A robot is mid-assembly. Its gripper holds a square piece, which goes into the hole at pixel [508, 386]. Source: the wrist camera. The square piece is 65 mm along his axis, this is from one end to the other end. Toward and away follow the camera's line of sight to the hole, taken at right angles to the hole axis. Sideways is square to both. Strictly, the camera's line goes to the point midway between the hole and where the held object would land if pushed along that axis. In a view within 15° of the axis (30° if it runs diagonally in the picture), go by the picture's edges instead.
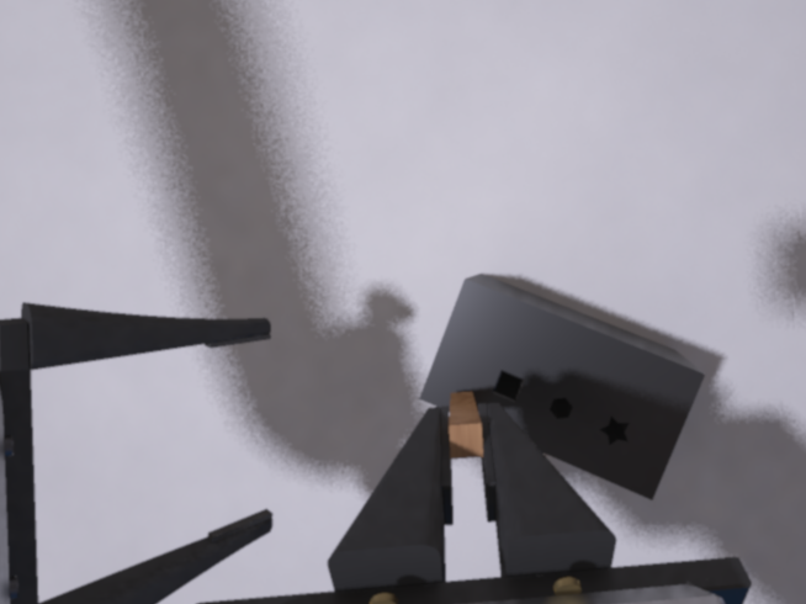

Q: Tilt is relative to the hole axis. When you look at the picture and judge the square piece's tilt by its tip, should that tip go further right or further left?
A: The tip should go further right.
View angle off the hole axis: 16°
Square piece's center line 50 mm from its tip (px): [464, 429]
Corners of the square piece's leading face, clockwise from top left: [450, 393], [471, 391], [473, 413], [451, 415]
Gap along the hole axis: 3.6 mm

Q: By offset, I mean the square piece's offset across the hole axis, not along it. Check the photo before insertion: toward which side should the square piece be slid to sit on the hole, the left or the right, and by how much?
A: The right, 13.2 mm

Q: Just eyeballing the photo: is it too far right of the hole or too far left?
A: It's too far left.

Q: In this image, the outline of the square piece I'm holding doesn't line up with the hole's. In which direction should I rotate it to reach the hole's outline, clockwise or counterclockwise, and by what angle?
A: Clockwise, 25°.

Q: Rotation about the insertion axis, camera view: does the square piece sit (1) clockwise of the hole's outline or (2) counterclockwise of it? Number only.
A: 2
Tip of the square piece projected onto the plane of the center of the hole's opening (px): [463, 400]
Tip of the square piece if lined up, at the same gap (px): [507, 388]
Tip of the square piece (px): [461, 403]

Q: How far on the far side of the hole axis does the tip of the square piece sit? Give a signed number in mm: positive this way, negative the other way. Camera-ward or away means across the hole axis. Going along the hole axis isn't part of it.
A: 13.0

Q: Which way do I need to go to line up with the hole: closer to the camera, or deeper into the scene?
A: Closer to the camera.
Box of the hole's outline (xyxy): [493, 370, 523, 401]
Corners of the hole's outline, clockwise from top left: [501, 370], [523, 379], [515, 401], [493, 392]
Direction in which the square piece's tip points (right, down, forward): [-0.05, 0.13, 0.99]

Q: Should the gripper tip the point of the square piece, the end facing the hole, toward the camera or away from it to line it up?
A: Toward the camera

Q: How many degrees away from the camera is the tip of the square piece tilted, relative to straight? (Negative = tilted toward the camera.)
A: 13°
